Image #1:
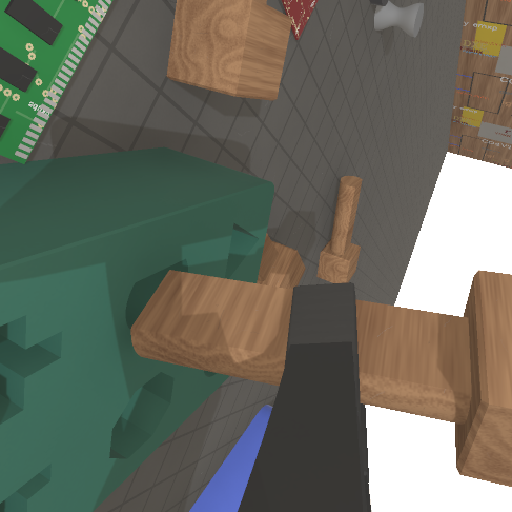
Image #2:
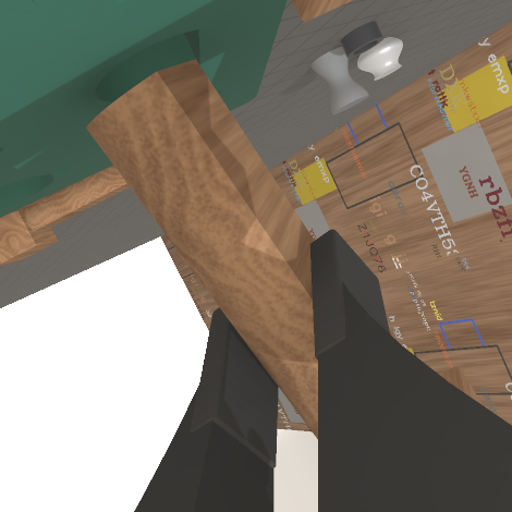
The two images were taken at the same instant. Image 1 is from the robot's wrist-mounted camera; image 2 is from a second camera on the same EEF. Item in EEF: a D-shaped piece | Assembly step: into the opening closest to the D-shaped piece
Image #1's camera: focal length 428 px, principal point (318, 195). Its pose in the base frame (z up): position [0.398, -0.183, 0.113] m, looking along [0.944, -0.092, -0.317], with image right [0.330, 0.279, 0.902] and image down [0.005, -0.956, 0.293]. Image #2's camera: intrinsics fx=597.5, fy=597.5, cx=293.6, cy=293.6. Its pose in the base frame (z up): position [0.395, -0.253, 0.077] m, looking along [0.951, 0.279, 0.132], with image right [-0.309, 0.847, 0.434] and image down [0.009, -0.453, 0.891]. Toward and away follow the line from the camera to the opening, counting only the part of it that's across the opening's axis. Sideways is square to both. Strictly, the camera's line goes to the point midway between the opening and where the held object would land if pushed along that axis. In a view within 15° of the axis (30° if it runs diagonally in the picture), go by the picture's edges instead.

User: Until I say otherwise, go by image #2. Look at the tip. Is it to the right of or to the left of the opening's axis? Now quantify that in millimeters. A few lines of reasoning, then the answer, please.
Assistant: Tip at (146, 88), opening at (162, 67)
Gap along the axis ≈ 2.6 mm
Pushed straight in, it lands at (138, 71)
Its miss has a component of 23.0 px left
Scale that way ≈ 6.56 px/mm
Offset = 23.0 / 6.56 = 3.5 mm
Answer: 3.5 mm left

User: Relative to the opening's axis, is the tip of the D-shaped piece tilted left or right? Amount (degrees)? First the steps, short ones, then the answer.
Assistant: Tip at (146, 88)
30 mm back along its center line: (258, 248)
If it were straight, that would be at (235, 266)
The difference has a component of 28.2 px right
At about 6.19 px/mm, that's 28.2 / 6.19 = 4.6 mm
Its rear end leans asin(4.6 / 30) = 9° that way, so its tip points left
Answer: 9 deg left

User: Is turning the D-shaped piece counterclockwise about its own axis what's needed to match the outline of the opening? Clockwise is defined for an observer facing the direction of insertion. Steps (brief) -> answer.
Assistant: Across its tip, its midline runs from (106, 118) to (190, 55)
Matched to the opening, that would run from (100, 120) to (193, 56)
So it's rolled about 25° counterclockwise
Answer: No

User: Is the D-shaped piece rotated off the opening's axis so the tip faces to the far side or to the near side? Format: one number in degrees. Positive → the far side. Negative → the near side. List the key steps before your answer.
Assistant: If it were straight, the D-shaped piece would be seen about 75° from end-on
It's seen about 85° from end-on
Its rear end leans 85 - 75 = 10° to the far side, so its tip points to the near side
Answer: -10

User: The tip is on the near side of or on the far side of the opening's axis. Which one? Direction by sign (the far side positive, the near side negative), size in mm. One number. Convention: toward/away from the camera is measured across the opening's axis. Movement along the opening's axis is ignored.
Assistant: -2.8

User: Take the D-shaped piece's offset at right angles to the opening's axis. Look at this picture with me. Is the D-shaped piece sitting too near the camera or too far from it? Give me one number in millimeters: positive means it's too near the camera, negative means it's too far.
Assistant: +2.8 mm
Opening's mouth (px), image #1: (159, 292)
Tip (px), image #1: (158, 312)
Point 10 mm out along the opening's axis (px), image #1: (190, 306)
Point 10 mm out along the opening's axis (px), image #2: (191, 127)
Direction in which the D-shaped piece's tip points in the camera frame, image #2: [-0.54, -0.79, -0.30]
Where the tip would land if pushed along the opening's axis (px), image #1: (150, 308)
